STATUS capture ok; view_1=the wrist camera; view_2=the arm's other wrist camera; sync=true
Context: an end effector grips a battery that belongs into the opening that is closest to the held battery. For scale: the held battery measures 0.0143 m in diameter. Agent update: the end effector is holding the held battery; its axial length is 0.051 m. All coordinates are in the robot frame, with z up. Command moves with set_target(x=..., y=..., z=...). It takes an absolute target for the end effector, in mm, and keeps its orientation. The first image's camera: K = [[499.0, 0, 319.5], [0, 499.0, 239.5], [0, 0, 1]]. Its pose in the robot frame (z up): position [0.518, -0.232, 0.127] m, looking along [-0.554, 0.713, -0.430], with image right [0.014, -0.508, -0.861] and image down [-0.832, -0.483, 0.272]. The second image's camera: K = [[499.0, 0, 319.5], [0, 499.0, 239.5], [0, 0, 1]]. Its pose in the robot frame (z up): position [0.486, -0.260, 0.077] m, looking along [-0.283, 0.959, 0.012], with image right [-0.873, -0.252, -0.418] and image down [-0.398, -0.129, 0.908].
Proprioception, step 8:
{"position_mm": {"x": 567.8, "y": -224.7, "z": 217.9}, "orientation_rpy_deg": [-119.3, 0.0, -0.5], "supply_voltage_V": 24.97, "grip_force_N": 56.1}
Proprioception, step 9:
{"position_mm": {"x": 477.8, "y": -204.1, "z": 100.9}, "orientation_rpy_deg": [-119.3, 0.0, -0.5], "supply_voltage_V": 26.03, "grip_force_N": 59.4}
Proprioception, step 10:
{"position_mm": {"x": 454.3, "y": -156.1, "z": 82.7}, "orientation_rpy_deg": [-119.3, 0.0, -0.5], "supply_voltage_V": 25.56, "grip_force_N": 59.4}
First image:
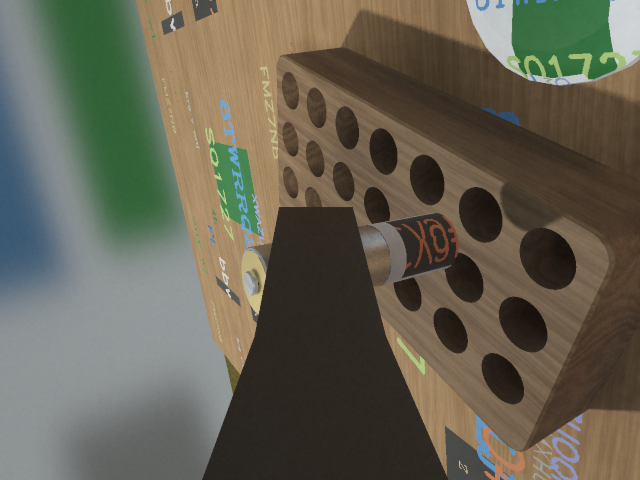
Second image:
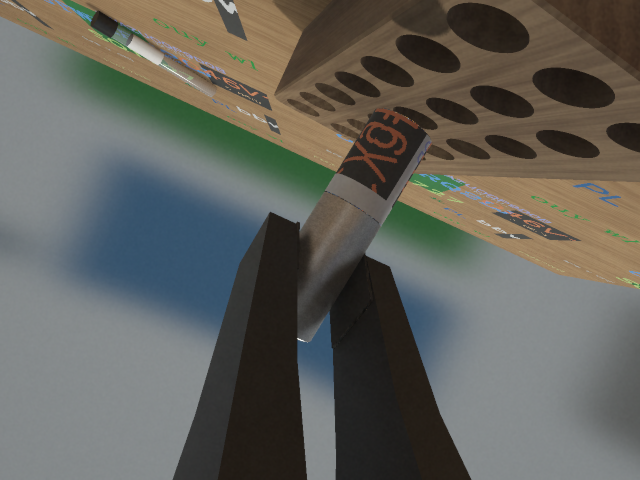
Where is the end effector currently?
{"x": 454.3, "y": -156.1, "z": 82.7}
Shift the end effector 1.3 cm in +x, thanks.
set_target(x=467.3, y=-156.1, z=82.7)
